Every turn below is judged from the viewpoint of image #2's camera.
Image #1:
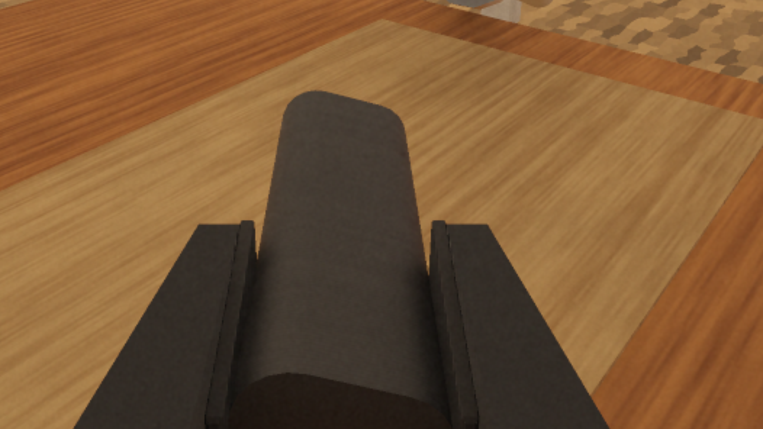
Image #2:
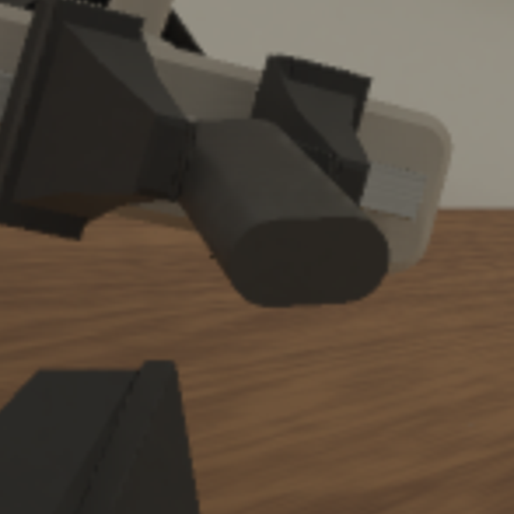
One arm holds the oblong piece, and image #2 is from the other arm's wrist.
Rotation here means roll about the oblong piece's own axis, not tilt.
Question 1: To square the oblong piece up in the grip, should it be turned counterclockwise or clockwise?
Clockwise

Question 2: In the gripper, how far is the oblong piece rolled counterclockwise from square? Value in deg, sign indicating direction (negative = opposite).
15
